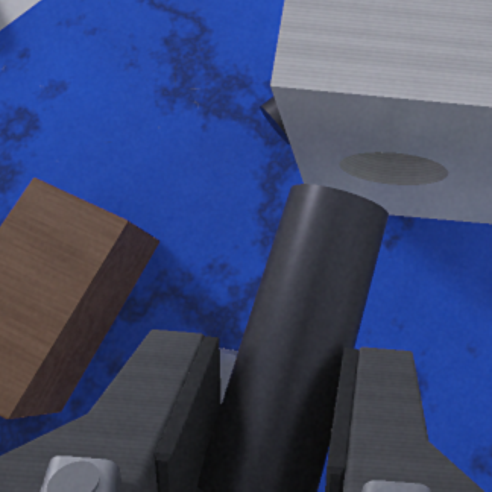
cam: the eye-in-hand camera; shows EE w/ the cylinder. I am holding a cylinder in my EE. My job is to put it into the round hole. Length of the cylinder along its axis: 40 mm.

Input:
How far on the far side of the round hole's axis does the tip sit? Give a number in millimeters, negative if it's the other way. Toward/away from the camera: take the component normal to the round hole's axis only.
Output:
-12

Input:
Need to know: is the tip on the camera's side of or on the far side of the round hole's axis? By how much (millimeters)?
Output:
camera's side, 12 mm

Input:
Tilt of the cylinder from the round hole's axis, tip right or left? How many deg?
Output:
right, 9°

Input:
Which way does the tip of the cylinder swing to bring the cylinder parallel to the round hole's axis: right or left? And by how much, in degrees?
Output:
left, 9°
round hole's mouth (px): [393, 169]
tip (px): [339, 202]
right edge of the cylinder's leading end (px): [388, 215]
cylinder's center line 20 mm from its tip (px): [300, 337]
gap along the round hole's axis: 9 mm
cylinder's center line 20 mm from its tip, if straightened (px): [323, 341]
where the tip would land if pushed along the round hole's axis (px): [346, 143]
